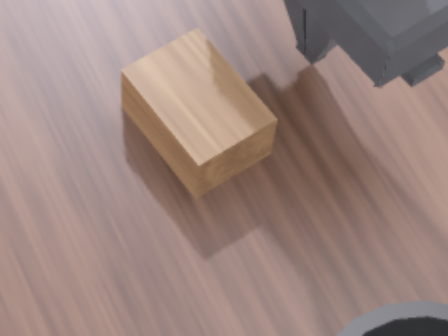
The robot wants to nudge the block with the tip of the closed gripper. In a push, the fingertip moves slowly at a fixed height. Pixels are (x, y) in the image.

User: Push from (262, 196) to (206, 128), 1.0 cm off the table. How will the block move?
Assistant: It slides along with almost no turn.
